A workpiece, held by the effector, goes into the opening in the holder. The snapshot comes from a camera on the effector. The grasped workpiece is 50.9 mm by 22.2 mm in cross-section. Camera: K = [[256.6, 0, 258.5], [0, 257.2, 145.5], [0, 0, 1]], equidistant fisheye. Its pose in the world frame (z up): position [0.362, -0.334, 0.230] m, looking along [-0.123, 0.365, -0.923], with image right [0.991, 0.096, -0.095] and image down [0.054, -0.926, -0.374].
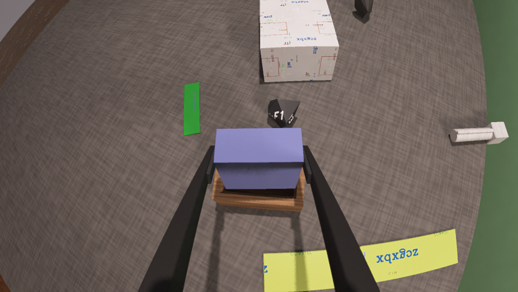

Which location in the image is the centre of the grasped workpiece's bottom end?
[260, 174]
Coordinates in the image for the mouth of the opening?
[259, 176]
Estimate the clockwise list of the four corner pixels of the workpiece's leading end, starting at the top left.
[227, 161], [293, 160], [295, 188], [225, 188]
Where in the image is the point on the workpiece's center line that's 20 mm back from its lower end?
[259, 164]
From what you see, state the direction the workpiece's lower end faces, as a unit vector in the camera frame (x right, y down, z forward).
[0.03, 0.46, 0.89]
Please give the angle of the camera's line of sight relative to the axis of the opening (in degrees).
16.1
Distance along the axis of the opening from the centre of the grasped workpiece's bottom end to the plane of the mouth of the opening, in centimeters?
Can't tell exactly from this far: about 0.00 to 1.90 cm. A closer look would settle it.
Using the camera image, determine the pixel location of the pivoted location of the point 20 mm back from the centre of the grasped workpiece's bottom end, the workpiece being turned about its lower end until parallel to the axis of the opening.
[257, 166]
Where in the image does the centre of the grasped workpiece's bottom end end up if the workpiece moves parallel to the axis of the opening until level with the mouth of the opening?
[261, 177]
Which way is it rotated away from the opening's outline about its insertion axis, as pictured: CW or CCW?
CCW
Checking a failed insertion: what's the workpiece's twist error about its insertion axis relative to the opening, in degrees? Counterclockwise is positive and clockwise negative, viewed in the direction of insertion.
5.7°
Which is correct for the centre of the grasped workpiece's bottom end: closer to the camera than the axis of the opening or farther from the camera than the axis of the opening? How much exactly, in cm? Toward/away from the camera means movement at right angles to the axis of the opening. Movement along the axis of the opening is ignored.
0.14 cm closer
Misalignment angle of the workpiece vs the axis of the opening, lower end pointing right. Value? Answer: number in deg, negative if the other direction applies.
-5.3
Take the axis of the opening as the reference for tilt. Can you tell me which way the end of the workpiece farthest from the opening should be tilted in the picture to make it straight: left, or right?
Left
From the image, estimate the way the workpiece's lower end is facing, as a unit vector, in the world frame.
[-0.06, -0.10, -0.99]
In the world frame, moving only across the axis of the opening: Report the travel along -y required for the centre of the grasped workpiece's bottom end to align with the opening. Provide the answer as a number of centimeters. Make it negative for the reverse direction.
-0.07
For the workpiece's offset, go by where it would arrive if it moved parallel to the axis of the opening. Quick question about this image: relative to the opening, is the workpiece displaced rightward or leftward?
It's displaced rightward.
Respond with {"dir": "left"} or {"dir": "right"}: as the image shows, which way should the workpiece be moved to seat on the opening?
{"dir": "left"}
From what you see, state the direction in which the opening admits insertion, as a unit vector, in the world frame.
[0.00, 0.00, -1.00]
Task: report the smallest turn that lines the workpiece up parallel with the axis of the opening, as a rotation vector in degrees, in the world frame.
[6, -3, 0]
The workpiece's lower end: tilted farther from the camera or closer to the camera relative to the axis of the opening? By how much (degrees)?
4.0° closer
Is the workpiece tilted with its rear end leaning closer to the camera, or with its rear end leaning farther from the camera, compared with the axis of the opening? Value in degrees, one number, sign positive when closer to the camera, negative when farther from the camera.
-4.0
